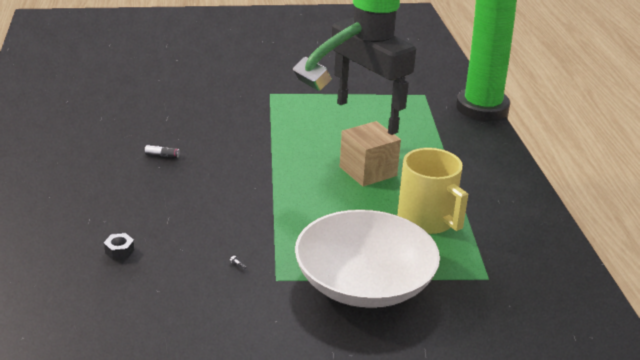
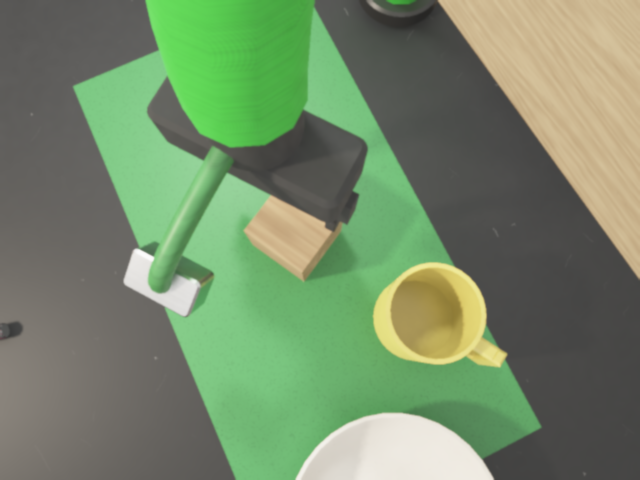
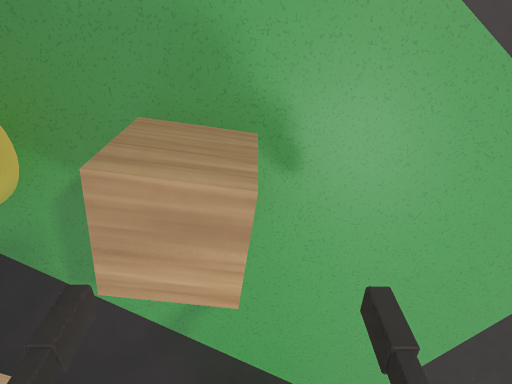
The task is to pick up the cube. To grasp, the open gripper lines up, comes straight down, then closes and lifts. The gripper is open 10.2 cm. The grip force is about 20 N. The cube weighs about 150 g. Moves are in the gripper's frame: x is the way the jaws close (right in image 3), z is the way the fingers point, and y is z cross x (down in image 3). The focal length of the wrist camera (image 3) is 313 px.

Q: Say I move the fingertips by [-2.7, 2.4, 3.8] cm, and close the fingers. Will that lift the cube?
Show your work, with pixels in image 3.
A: Open fingertips: [89, 272] and [282, 273]
Their height above the table: 3.8 cm
Way in: clear.
The fingers overlap it by 2.4 cm from their tips.
They only catch its edge, so the first finger pushes it aside.
Answer: No

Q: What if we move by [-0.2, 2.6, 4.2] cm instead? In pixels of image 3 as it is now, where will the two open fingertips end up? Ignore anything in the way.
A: [138, 270] and [327, 271]
